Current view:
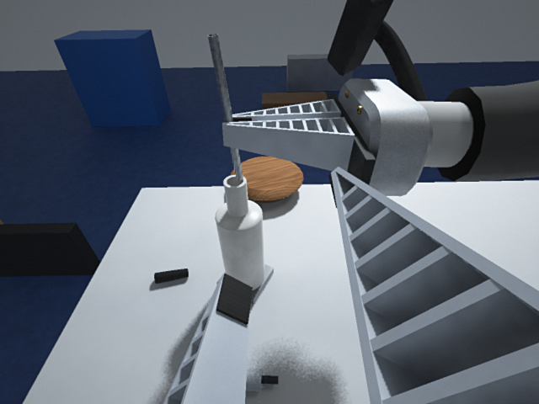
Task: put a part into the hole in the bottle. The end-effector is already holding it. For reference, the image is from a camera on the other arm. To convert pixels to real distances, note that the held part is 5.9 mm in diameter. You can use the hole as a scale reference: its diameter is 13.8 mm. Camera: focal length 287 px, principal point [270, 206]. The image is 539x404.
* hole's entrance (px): [234, 181]
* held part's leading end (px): [239, 178]
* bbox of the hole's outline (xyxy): [226, 176, 243, 186]
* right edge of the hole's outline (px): [243, 180]
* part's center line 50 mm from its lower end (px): [229, 121]
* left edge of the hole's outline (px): [226, 182]
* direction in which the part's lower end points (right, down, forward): [0.07, 0.71, 0.70]
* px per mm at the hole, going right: 1.2
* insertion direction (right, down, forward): [0.01, 0.76, 0.65]
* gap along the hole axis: 2 mm
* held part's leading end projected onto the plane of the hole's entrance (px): [240, 180]
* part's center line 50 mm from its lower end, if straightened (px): [233, 119]
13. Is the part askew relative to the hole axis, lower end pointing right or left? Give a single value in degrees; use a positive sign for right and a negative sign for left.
3.9
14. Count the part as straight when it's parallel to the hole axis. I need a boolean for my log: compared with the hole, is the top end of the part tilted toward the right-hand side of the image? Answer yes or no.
no
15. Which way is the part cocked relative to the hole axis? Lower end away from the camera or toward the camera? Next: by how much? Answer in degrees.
away, 3.8 degrees
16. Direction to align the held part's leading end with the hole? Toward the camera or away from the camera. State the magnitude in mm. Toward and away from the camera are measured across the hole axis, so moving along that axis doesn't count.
0 mm
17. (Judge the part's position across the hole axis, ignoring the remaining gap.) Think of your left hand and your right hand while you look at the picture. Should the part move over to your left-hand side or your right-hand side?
It should move over to the left-hand side.
